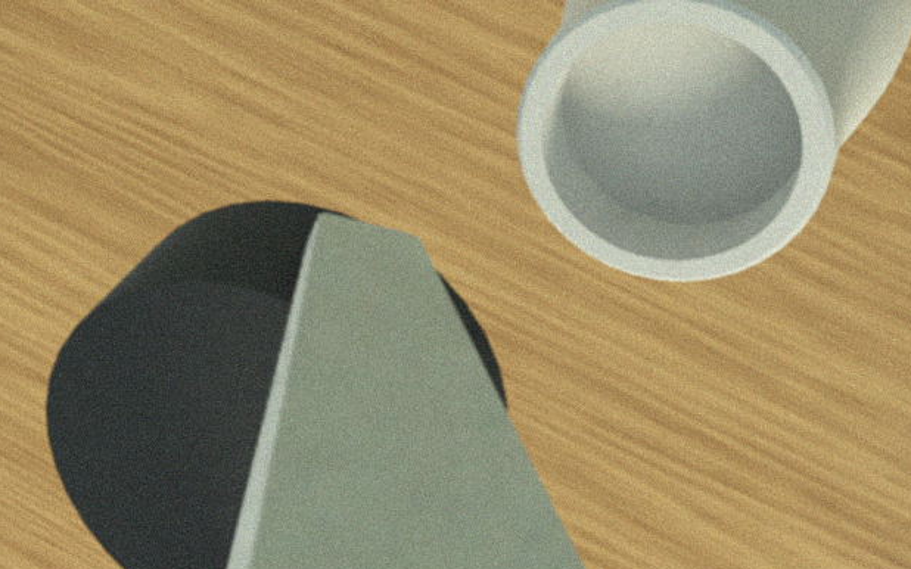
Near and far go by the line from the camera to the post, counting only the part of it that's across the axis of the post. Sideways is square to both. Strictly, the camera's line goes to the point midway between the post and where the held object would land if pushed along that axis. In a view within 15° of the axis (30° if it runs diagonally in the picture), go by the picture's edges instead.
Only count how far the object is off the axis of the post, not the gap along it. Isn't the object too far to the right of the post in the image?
No

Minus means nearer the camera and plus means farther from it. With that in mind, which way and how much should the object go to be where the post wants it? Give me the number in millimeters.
-17.8 mm

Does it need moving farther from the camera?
No.

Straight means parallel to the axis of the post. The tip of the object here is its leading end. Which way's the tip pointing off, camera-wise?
Away from the camera.

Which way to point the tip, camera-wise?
Toward the camera.

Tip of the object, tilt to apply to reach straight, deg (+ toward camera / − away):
3.2°
